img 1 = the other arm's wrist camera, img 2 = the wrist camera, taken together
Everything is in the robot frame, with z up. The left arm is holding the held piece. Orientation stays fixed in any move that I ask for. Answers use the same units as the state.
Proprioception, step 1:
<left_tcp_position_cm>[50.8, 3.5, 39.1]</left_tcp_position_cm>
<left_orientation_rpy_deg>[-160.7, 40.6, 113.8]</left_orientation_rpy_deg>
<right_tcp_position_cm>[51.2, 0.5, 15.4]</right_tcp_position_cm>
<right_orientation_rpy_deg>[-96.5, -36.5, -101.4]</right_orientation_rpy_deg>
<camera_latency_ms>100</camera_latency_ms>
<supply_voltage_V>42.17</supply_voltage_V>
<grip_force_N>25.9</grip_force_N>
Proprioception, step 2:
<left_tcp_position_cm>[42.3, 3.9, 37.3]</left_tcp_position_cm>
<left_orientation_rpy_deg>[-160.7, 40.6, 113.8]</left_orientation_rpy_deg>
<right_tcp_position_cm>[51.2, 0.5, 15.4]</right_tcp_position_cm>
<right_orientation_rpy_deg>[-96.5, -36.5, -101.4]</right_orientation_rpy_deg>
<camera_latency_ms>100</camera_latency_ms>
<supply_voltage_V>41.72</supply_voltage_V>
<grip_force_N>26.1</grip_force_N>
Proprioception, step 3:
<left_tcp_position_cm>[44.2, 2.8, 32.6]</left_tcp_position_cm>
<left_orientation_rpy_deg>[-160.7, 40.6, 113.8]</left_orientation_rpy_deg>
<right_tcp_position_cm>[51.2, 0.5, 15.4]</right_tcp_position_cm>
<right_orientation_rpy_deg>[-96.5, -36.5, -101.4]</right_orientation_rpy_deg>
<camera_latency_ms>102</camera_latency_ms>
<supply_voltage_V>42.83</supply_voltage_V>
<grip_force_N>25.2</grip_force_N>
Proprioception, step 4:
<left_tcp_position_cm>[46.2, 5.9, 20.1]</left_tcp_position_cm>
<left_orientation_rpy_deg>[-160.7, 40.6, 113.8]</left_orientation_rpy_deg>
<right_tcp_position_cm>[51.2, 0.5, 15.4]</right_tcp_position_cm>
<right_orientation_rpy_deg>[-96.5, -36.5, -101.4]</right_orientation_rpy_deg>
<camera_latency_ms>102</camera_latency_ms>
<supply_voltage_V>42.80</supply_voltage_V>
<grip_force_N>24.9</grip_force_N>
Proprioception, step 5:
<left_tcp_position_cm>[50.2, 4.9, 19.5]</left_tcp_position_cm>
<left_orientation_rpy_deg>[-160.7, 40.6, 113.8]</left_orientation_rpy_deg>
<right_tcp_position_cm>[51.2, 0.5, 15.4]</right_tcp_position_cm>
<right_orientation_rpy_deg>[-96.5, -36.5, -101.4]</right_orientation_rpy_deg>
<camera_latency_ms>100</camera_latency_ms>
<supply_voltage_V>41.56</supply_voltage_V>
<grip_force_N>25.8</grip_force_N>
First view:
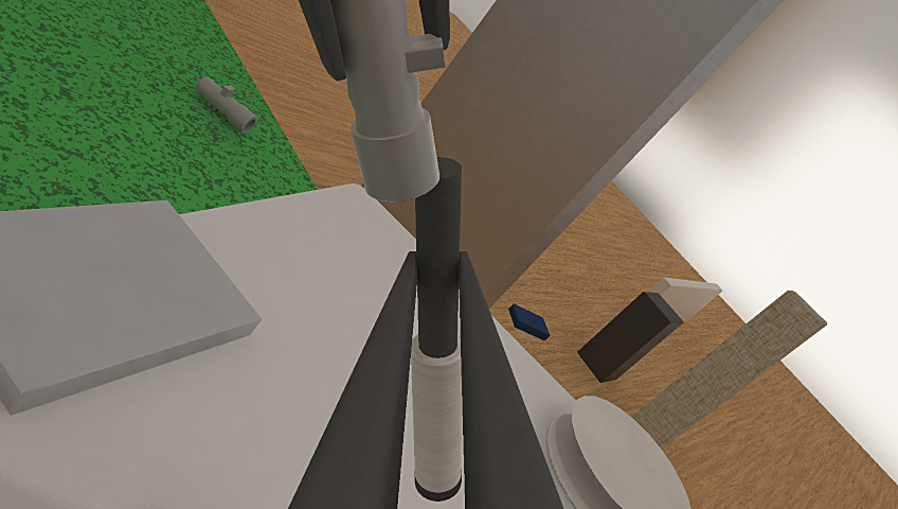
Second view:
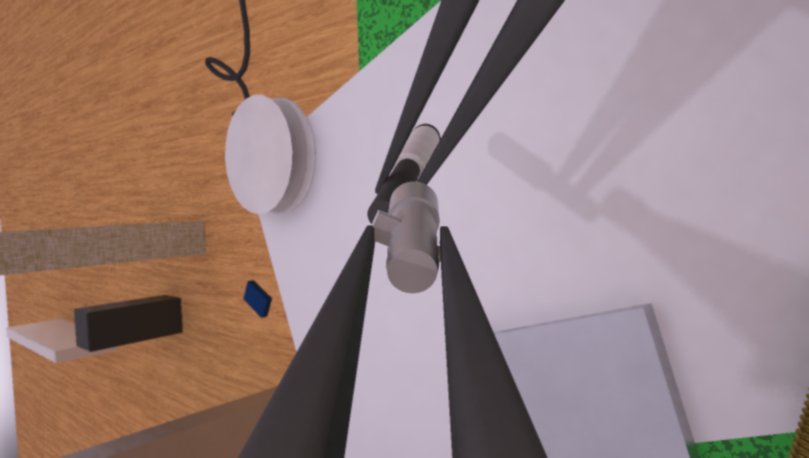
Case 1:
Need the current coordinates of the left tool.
[50.2, 4.9, 19.5]
